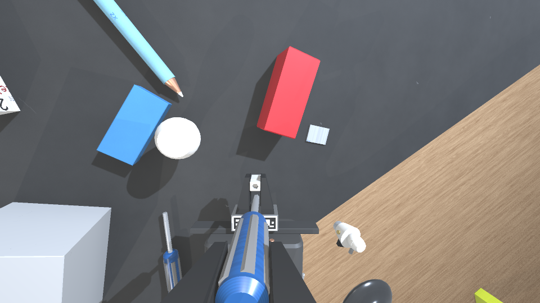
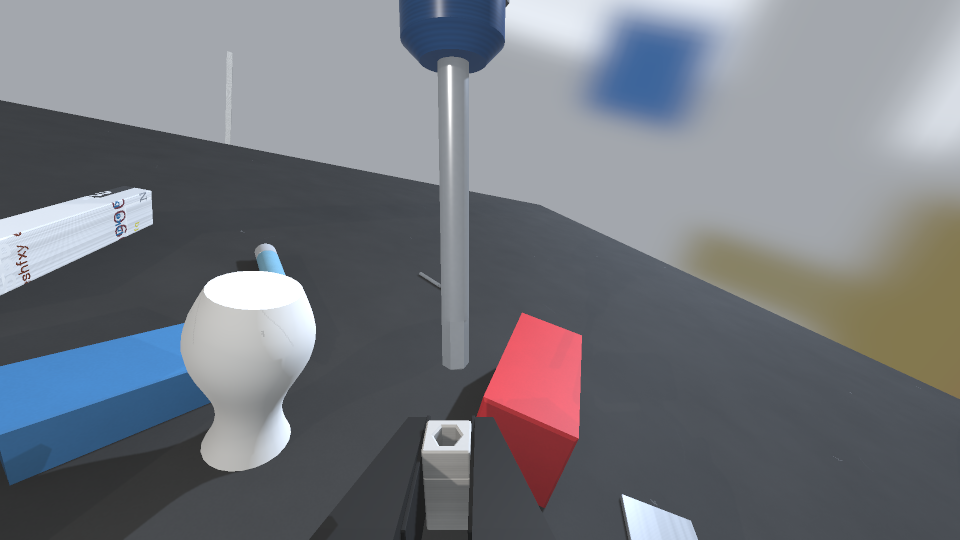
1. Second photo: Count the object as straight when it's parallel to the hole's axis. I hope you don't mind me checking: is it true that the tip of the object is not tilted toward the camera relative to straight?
No
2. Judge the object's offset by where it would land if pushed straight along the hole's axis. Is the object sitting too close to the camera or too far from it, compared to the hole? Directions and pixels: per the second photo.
Too close
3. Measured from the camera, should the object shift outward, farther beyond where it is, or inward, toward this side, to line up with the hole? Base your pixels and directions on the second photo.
Outward
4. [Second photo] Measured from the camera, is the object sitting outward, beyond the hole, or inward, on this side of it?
Inward
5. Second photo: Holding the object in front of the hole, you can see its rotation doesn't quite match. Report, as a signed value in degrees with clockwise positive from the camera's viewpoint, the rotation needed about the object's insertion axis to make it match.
+12.0 degrees
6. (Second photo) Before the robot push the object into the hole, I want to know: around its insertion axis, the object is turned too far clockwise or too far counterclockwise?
Too far counterclockwise
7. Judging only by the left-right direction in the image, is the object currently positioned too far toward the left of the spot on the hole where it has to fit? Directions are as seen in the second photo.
No
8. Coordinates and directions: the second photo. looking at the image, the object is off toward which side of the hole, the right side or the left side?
the right side
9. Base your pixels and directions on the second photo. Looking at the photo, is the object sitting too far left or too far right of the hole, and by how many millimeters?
Too far right, 2.2 mm
